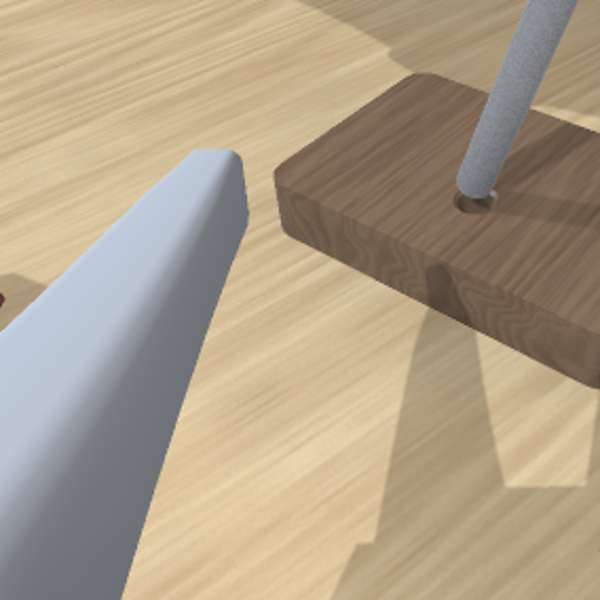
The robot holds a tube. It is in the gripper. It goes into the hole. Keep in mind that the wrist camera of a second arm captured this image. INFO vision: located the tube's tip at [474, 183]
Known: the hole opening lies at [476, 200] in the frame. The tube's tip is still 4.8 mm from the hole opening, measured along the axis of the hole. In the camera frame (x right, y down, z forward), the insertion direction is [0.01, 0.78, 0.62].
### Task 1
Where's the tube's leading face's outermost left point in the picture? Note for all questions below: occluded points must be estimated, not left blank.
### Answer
[456, 180]
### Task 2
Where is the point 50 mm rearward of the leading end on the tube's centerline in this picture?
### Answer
[537, 37]
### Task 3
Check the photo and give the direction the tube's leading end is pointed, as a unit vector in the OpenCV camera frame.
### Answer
[-0.23, 0.57, 0.79]
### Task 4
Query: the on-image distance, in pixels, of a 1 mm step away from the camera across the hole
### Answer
2.5
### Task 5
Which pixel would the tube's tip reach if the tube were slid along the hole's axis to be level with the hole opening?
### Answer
[474, 199]
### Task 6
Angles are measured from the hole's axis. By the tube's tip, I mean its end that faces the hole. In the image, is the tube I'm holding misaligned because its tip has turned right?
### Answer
No
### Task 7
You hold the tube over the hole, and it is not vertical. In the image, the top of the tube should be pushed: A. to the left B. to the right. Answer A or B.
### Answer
A
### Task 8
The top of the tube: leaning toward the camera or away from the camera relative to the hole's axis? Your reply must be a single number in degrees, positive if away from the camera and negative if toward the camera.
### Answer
-15
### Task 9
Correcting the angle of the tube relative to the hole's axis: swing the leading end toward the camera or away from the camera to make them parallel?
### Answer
Toward
